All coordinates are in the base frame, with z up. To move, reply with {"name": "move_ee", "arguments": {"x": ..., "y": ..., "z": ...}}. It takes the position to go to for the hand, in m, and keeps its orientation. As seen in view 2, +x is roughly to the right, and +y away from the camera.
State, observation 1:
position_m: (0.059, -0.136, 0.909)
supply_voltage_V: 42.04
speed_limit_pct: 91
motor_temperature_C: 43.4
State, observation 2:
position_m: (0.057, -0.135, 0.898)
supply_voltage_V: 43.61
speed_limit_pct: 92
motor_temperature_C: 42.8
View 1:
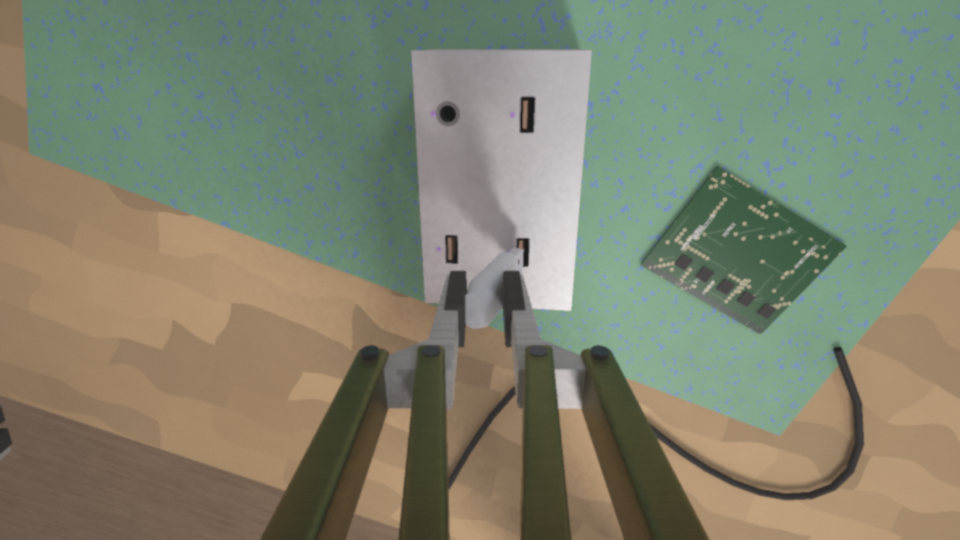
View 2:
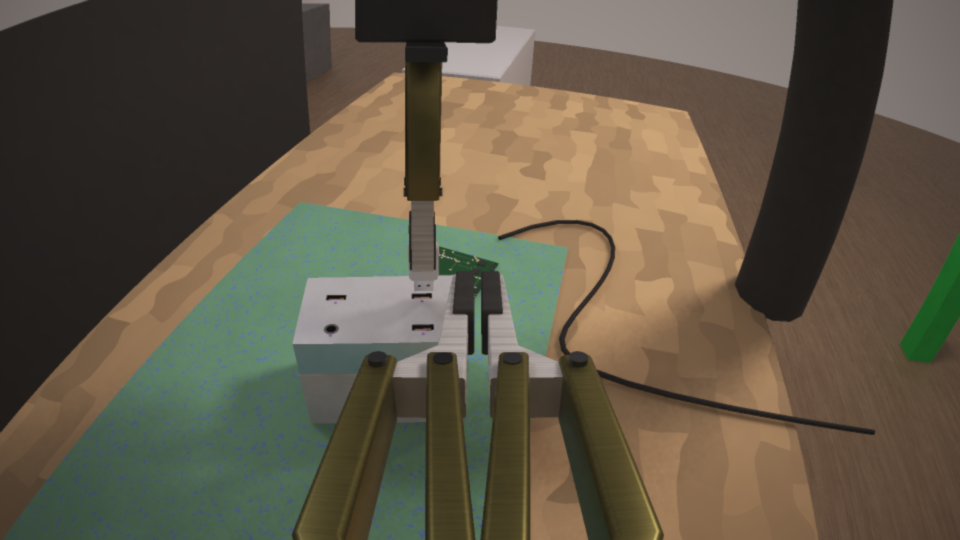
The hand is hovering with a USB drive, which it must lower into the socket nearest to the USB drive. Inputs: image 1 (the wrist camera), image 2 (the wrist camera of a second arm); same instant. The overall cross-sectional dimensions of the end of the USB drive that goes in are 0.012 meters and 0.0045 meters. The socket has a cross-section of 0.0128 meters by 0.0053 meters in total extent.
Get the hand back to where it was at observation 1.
{"name": "move_ee", "arguments": {"x": 0.059, "y": -0.136, "z": 0.909}}
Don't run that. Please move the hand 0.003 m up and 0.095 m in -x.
{"name": "move_ee", "arguments": {"x": -0.038, "y": -0.135, "z": 0.901}}
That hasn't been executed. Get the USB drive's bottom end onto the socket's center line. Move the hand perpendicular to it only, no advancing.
{"name": "move_ee", "arguments": {"x": 0.056, "y": -0.133, "z": 0.898}}
